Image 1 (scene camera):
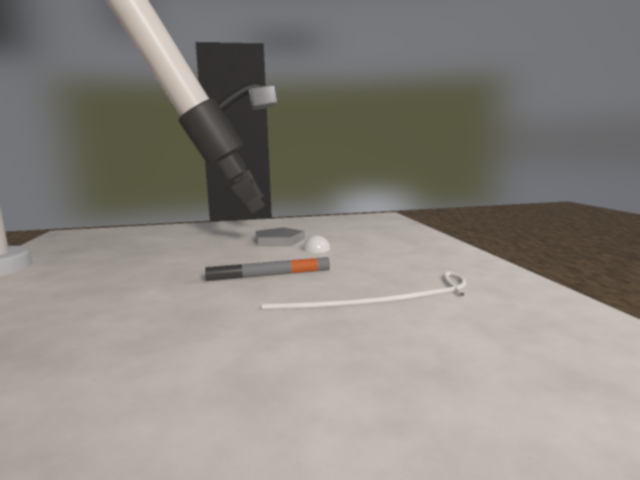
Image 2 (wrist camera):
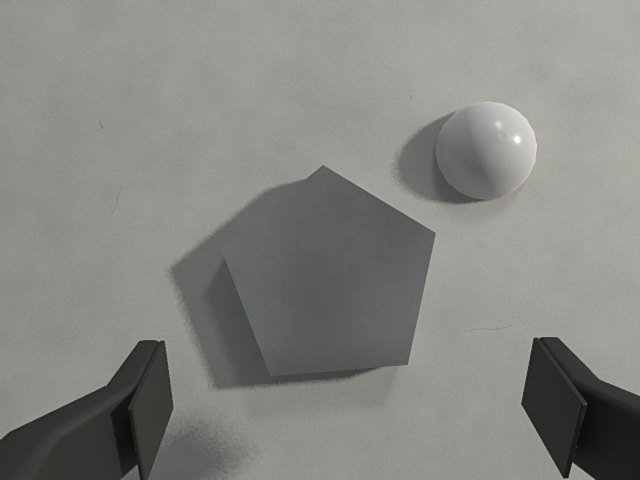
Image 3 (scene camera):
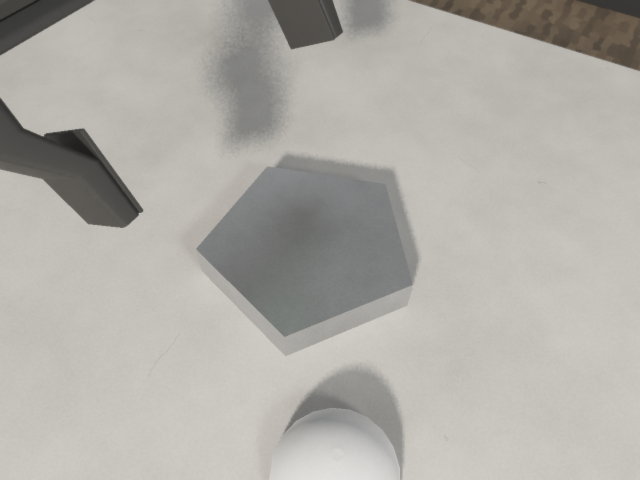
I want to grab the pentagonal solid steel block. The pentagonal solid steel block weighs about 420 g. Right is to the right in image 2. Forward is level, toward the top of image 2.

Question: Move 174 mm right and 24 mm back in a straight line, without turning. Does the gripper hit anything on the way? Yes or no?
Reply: No
